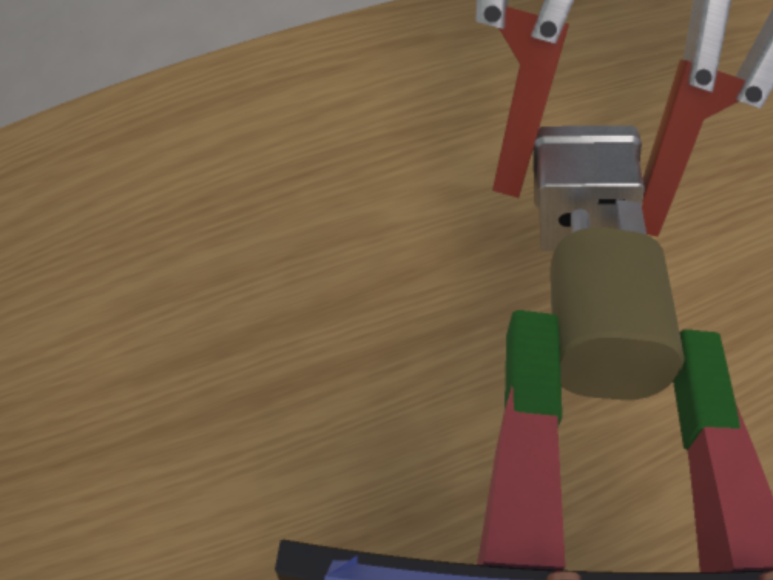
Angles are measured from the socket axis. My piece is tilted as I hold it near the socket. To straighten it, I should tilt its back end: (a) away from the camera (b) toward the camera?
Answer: a
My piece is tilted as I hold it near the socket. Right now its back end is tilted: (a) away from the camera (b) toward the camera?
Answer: b
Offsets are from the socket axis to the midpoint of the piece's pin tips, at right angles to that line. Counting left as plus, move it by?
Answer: 3 mm
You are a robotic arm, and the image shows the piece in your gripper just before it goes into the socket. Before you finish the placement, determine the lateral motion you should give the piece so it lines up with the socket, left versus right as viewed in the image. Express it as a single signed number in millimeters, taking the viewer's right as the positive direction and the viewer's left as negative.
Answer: -3 mm
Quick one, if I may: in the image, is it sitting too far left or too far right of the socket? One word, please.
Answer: right
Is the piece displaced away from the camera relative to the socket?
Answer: No
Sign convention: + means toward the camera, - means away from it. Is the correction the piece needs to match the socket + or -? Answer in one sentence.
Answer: The correction is -.
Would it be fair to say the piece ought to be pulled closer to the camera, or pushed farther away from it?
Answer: pushed
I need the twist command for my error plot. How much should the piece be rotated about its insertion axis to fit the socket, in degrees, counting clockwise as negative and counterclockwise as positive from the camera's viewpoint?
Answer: 12°
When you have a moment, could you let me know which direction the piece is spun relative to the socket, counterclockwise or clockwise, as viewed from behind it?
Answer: Clockwise
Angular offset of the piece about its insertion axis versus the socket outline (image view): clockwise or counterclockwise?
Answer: clockwise
